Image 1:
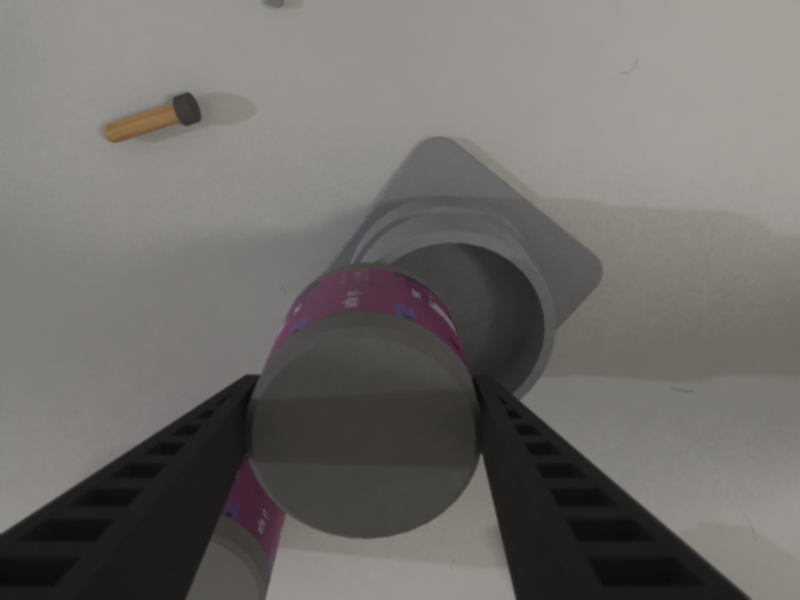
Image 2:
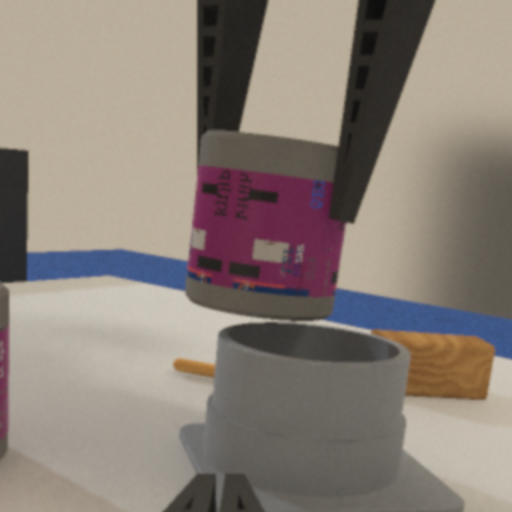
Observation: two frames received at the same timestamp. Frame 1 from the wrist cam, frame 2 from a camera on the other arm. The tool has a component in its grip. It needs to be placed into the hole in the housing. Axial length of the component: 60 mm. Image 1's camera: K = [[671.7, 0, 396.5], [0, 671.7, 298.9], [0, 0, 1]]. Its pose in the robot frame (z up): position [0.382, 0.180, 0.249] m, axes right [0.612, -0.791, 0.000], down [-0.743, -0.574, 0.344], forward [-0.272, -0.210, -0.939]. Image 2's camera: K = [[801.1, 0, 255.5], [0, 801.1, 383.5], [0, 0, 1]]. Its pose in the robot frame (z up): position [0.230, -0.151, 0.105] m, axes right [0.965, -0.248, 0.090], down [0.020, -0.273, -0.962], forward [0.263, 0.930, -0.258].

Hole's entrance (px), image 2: [313, 341]
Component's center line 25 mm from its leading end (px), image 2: [266, 240]
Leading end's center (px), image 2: [258, 307]
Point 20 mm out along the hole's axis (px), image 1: [455, 360]
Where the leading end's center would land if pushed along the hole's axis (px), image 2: [256, 328]
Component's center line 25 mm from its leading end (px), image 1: [368, 379]
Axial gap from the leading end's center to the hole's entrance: 7.8 mm
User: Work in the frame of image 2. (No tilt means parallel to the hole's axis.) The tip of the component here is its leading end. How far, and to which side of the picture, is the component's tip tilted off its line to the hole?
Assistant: 2° to the left
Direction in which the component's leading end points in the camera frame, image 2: [-0.13, 0.96, 0.23]
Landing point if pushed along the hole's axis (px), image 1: [371, 336]
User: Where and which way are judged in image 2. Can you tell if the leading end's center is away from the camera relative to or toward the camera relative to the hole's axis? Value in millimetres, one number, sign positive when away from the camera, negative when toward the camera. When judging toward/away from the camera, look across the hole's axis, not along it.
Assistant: 14.0
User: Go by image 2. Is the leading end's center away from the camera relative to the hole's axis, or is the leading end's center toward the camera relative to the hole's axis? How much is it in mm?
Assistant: 14.0 mm away
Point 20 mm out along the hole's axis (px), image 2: [320, 285]
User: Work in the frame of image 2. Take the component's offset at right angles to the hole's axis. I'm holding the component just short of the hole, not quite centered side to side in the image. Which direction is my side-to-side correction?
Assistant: Rightward.
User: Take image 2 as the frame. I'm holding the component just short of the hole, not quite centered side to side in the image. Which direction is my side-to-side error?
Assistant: Leftward.
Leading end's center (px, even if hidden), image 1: [370, 346]
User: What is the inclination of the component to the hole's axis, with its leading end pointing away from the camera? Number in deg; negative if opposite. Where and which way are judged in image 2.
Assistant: -2
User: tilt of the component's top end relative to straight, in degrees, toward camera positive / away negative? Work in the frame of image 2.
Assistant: -2°
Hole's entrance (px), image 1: [450, 334]
